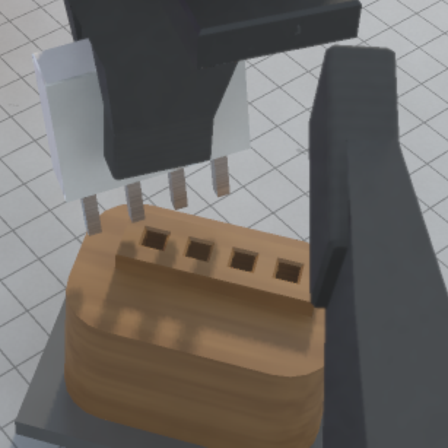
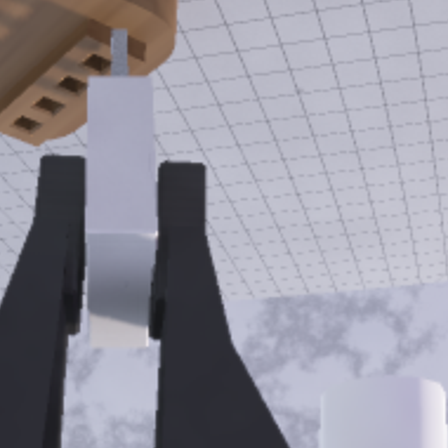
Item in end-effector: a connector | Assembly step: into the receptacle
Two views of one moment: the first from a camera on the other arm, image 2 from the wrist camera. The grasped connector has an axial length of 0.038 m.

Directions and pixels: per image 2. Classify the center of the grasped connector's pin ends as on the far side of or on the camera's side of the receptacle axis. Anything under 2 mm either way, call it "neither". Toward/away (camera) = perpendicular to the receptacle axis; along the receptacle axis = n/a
camera's side

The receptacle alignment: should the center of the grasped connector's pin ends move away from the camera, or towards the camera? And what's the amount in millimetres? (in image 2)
9 mm away

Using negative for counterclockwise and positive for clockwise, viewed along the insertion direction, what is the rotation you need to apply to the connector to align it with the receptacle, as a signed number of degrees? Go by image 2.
+33.3°

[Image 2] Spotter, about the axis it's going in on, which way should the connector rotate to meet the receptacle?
Clockwise

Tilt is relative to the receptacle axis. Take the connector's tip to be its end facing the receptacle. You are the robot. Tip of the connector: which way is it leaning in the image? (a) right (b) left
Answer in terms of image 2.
b

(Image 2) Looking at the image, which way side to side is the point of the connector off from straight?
Left

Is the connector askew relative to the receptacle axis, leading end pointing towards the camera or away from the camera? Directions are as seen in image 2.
away

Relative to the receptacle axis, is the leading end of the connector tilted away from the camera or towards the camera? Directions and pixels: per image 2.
away
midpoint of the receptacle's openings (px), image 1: [220, 254]
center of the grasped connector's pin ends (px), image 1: [158, 210]
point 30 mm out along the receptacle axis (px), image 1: [236, 130]
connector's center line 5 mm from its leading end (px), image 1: [155, 190]
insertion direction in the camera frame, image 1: [-0.04, 0.78, 0.63]
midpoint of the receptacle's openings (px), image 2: [59, 96]
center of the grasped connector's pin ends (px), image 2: [118, 87]
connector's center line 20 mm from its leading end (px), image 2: [119, 188]
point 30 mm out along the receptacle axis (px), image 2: [39, 256]
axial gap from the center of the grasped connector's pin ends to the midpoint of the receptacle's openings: 3 mm
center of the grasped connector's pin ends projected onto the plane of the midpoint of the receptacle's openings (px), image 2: [119, 72]
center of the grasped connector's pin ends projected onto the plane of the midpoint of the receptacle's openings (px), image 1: [157, 221]

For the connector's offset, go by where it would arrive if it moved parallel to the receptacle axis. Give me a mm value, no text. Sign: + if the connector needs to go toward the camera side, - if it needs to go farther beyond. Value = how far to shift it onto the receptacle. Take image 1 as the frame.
6

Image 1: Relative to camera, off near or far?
Far

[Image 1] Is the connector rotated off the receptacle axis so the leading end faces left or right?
right
